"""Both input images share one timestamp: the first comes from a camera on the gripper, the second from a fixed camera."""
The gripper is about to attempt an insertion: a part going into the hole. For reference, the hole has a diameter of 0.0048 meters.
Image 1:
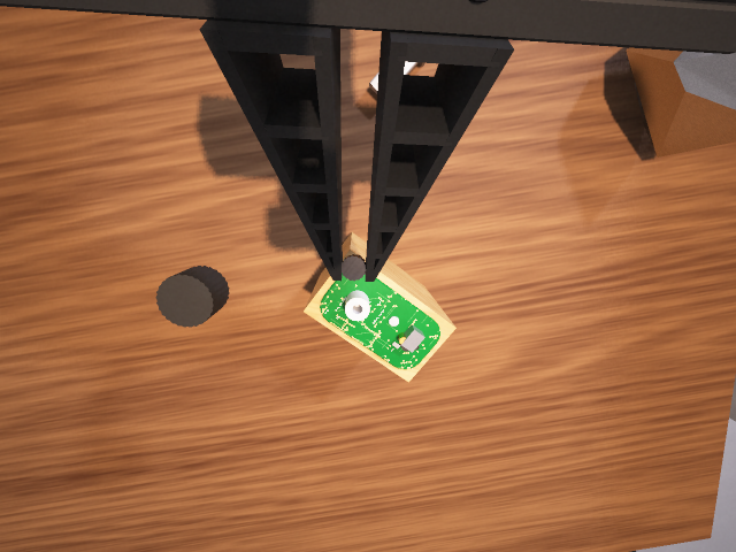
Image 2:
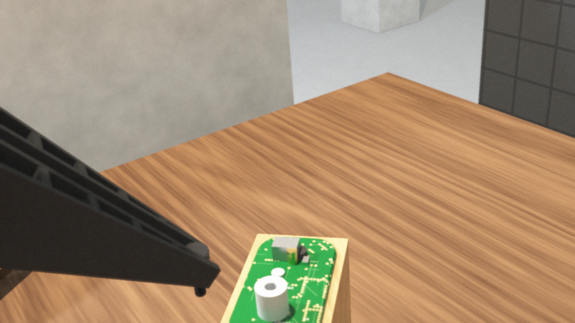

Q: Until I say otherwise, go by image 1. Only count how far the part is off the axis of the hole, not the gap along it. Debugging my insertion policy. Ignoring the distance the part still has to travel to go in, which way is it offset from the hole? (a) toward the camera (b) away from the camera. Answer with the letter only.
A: a
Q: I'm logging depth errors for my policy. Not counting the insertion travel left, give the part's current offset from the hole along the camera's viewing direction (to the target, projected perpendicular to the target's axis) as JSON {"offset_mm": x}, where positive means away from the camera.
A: {"offset_mm": -25.7}
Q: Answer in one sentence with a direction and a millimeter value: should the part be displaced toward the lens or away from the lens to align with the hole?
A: It should be displaced 25.7 mm away from the lens.
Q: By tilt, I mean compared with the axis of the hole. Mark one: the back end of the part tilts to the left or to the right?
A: left
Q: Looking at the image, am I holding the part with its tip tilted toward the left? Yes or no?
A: No
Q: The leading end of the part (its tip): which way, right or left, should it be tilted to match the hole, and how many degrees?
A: Left, 6°
